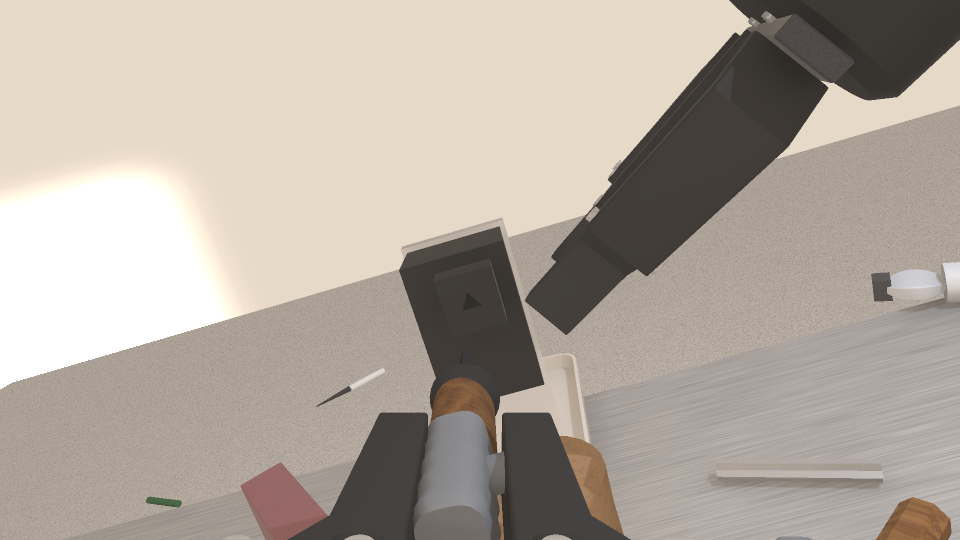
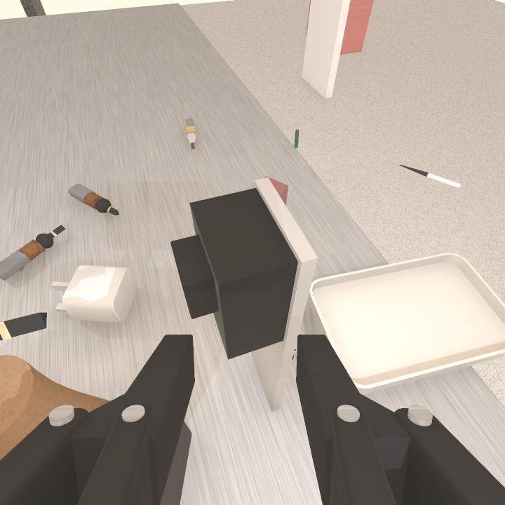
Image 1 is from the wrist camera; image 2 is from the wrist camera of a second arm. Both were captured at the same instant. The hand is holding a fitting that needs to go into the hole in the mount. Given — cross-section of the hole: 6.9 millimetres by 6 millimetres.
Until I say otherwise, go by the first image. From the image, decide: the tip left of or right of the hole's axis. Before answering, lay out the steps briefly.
Tip at (466, 361), hole at (470, 303)
Gap along the axis ≈ 47.0 mm
Pushed straight in, it lands at (468, 305)
Its miss has a component of 2.5 px left
Scale that way ≈ 2.83 px/mm
Offset = 2.5 / 2.83 = 0.9 mm
Answer: left

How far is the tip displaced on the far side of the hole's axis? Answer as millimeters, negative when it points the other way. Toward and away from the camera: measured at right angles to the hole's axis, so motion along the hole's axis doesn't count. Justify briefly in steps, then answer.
The first image: tip at (466, 361), hole at (470, 303)
The second image: tip at (44, 317), hole at (180, 281)
Let g be the gap along the axis, d the offset away from the first image's camera, and s the offset to the right in the first image
s ≈ -0.9 mm
In the first image it looks 15.9 mm out along the axis: 0.32 g + 0.95 d + 0.01 s = 15.9
In the second image it looks 47.0 mm out along the axis: 1.0 g - 0.01 d = 47.0
Solving: g = 47.0 mm, d = 0.9 mm
Answer: +0.9

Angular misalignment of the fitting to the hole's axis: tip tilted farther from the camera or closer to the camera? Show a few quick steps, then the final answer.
Tip at (466, 361)
50 mm back along its center line: (461, 463)
If it were straight, that would be at (463, 471)
The difference has a component of 7.9 px closer to the camera
At about 4.64 px/mm, that's 7.9 / 4.64 = 1.7 mm
Its rear end leans asin(1.7 / 50) = 2° that way, so its tip points farther from the camera
Answer: farther

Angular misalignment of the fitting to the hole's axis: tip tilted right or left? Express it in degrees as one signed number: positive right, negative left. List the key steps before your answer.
Tip at (466, 361)
50 mm back along its center line: (461, 463)
If it were straight, that would be at (463, 471)
The difference has a component of 2.3 px left
At about 5.32 px/mm, that's 2.3 / 5.32 = 0.4 mm
Its rear end leans asin(0.4 / 50) = 0° that way
Answer: 0

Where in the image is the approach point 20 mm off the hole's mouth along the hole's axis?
(470, 323)

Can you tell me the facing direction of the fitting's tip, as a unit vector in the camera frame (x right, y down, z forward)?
[0.00, -0.23, 0.97]

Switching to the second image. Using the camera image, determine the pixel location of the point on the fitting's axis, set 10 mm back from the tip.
(11, 326)

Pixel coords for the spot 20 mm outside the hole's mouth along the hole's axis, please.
(125, 296)

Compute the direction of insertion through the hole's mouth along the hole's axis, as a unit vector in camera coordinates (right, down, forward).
[0.94, -0.26, 0.22]

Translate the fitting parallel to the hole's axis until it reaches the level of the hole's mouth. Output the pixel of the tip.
(180, 279)
